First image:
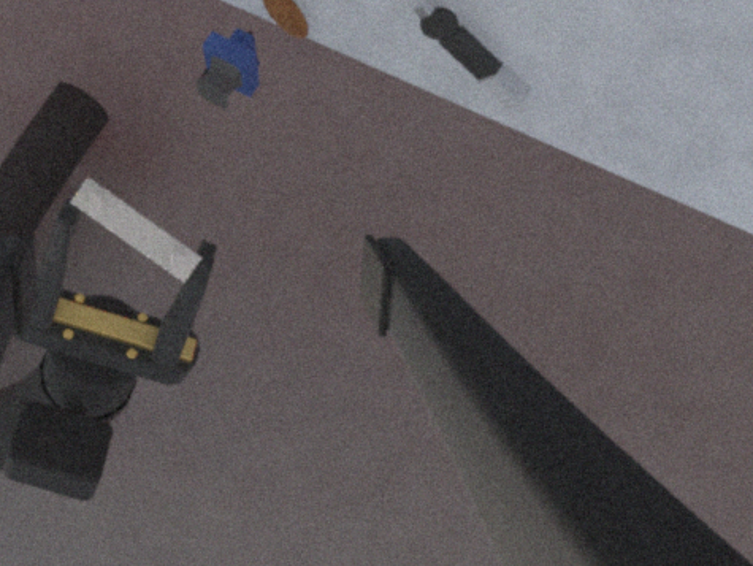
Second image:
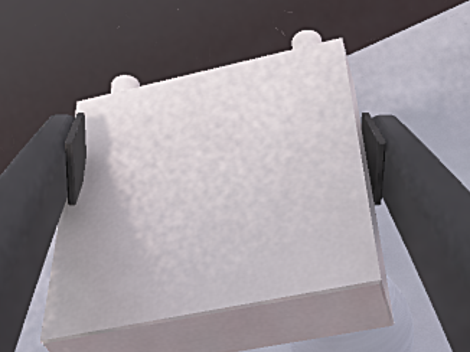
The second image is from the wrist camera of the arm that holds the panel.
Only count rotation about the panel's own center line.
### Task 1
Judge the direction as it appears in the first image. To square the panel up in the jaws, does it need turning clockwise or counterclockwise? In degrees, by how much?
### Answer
Counterclockwise, 18°

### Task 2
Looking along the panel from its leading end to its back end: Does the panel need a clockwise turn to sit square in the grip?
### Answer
No

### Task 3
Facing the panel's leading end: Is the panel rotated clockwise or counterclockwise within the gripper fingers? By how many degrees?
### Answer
Clockwise, 18°

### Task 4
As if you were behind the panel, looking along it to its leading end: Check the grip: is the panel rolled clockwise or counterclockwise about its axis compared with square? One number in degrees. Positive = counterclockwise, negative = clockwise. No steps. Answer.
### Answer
+18
